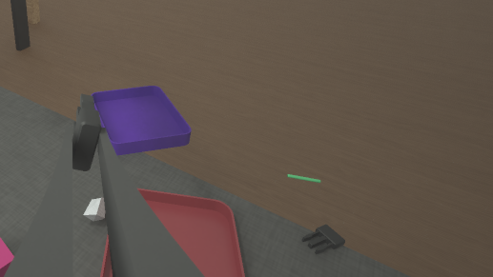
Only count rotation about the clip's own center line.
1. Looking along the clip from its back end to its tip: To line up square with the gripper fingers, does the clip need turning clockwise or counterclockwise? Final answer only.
counterclockwise

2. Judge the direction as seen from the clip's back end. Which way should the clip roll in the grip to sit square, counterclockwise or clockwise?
counterclockwise

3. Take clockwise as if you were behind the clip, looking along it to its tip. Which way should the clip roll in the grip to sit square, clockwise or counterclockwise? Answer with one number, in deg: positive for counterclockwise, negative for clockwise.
+12.3

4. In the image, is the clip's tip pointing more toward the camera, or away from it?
away
